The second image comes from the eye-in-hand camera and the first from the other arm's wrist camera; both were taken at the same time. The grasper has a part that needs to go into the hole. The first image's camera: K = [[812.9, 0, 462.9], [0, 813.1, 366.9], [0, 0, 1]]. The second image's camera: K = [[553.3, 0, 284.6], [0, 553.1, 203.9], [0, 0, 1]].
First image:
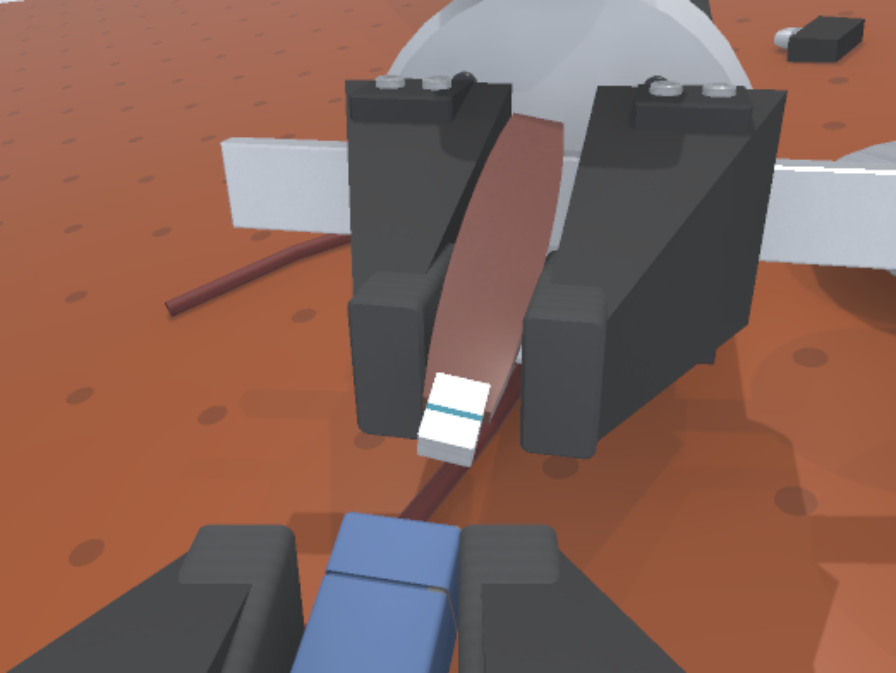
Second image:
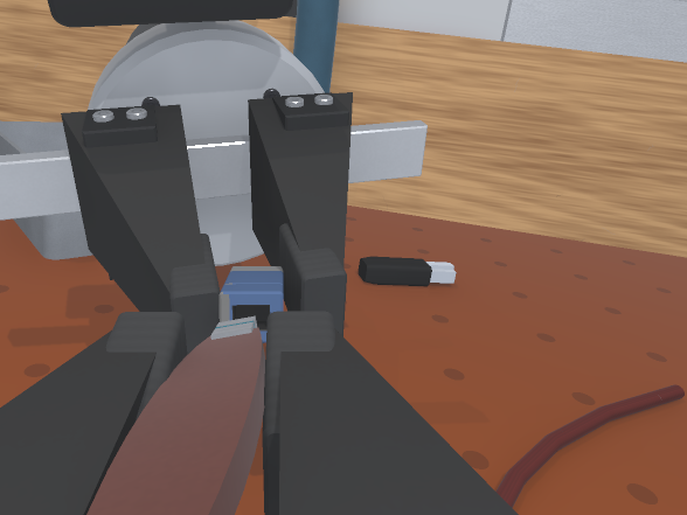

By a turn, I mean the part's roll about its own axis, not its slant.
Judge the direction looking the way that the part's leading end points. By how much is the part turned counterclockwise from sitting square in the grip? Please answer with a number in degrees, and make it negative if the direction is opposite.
10
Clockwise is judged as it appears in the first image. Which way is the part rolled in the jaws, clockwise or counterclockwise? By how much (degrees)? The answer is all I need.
Clockwise, 10°
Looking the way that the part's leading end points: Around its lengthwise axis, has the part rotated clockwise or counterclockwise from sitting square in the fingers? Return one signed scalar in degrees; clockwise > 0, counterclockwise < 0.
-10
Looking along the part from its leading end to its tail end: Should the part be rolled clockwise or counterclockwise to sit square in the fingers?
Counterclockwise
